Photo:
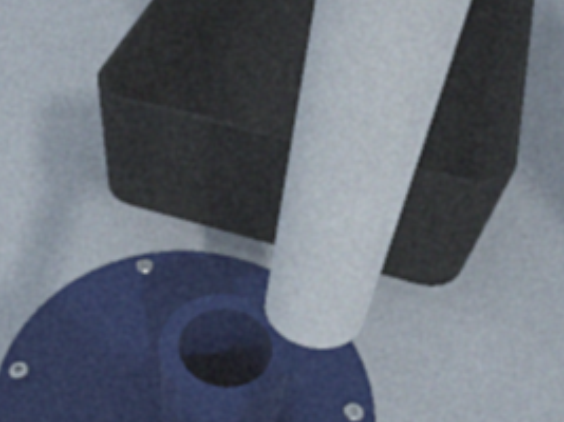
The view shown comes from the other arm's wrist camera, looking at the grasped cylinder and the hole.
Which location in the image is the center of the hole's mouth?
(225, 346)
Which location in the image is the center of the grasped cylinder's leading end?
(314, 309)
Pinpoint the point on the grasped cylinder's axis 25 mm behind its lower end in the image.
(334, 229)
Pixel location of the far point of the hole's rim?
(234, 309)
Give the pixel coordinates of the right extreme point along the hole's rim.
(271, 355)
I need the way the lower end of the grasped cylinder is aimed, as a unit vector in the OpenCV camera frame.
[-0.02, 0.68, 0.73]
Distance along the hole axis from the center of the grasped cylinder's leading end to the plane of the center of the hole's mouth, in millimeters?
14.4 mm
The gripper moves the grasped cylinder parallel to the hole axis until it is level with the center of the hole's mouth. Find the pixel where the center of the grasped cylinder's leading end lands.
(305, 343)
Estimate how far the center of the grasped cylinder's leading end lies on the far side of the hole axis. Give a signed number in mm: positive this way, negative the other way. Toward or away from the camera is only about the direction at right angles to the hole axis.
+5.7
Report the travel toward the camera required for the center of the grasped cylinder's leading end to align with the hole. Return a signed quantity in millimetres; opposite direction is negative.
+5.7
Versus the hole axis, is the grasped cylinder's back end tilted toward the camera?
no
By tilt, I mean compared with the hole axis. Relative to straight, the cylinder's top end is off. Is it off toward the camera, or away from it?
away
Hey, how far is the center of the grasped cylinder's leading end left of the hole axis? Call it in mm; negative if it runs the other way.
-19.5
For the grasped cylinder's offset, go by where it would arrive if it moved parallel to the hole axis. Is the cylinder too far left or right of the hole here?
right
